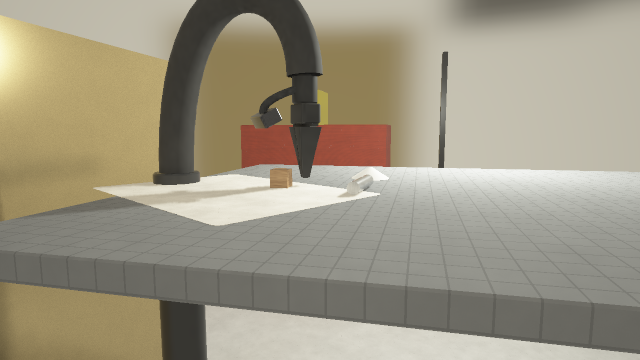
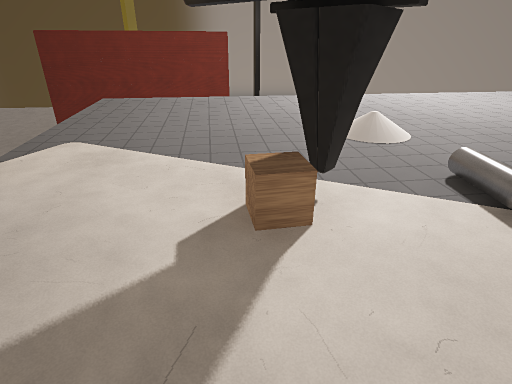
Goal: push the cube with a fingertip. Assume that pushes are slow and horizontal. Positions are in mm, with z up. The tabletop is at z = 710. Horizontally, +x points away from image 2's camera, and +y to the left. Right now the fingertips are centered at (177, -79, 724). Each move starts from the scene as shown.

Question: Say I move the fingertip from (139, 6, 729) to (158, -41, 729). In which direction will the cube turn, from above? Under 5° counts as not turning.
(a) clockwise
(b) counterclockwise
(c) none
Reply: a

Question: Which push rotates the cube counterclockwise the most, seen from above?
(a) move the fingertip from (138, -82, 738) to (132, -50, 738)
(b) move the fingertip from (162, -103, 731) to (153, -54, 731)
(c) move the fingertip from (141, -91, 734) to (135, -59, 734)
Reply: (b)

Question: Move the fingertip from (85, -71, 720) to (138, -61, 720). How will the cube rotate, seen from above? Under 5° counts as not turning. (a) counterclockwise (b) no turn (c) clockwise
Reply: a
